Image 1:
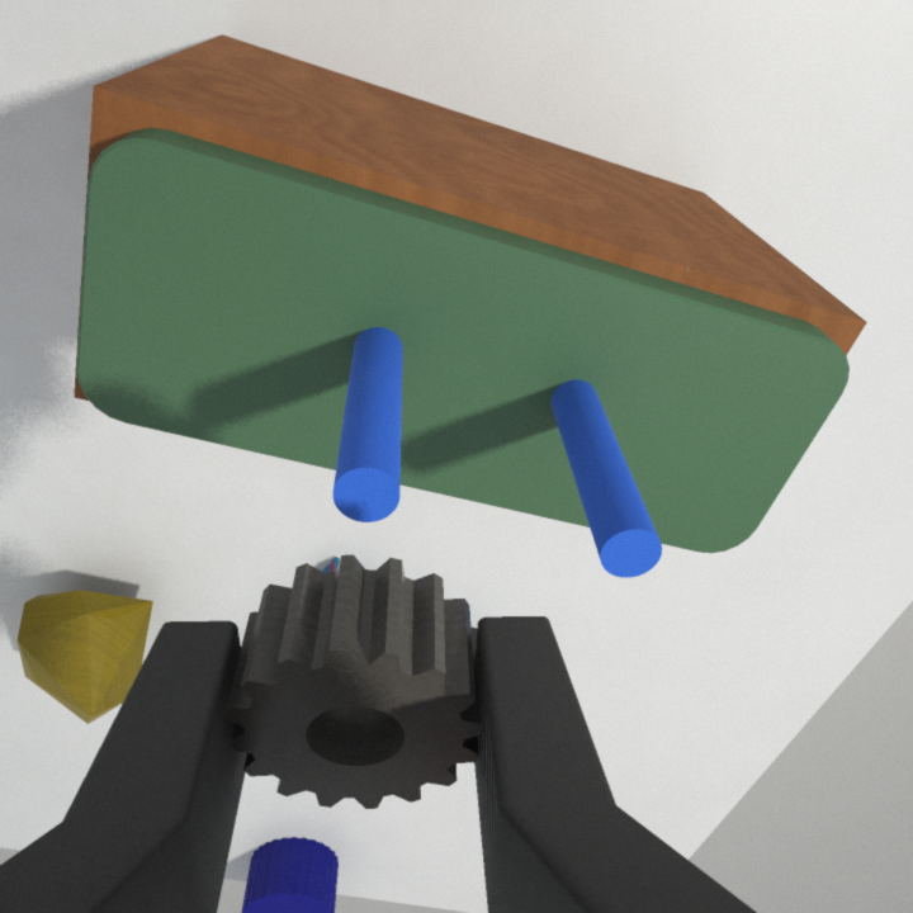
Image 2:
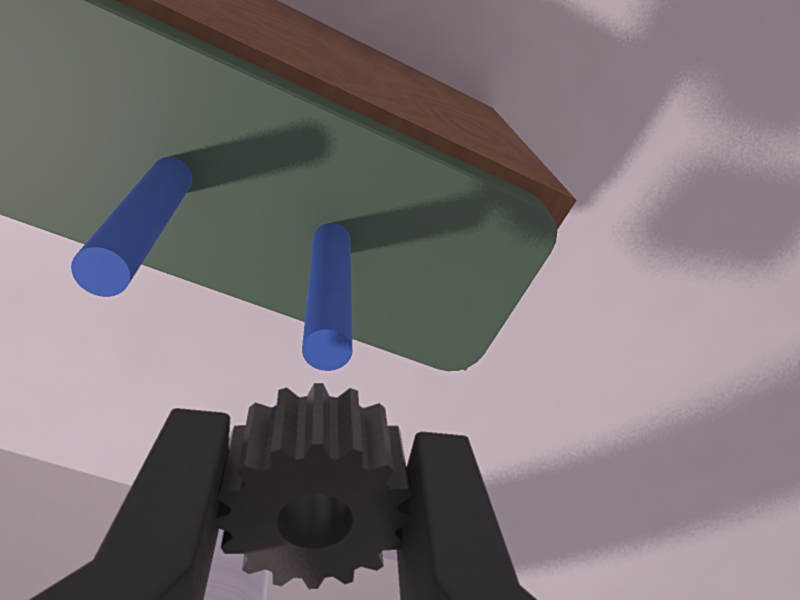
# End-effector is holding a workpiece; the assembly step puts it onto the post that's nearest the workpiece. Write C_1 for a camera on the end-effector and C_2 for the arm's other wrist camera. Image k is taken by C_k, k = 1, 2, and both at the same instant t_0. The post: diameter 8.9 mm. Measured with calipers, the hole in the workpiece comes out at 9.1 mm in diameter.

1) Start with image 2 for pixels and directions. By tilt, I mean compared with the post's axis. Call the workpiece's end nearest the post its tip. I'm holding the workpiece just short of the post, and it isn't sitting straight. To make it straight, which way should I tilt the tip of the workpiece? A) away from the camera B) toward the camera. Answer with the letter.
B
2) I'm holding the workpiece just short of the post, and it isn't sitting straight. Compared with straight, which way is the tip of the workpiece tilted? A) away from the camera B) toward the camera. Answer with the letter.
A
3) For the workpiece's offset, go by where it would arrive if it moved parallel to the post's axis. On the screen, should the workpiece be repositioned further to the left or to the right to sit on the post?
It should be repositioned further to the right.
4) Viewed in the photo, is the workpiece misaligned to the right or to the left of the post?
Left
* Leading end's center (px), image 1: [363, 639]
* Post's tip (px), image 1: [366, 495]
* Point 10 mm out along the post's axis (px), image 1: [362, 543]
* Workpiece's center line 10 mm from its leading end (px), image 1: [356, 721]
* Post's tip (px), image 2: [327, 350]
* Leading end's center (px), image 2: [316, 455]
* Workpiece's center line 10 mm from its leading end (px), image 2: [315, 510]
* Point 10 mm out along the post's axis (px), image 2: [325, 386]
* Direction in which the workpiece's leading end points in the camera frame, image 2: [-0.09, -0.45, 0.89]
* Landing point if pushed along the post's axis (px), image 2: [322, 348]
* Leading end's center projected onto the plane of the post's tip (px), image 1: [373, 497]
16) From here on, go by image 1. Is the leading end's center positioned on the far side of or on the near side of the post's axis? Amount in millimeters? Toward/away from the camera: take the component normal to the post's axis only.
0.3 mm to the far side
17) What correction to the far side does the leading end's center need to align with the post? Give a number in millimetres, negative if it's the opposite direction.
-0.3
